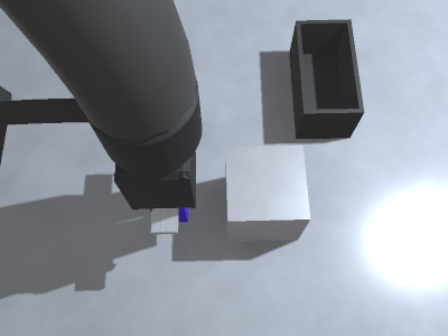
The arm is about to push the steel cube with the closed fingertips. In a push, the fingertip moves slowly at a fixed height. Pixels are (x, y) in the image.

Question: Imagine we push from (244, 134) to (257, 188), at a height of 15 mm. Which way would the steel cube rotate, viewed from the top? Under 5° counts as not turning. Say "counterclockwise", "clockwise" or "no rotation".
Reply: no rotation
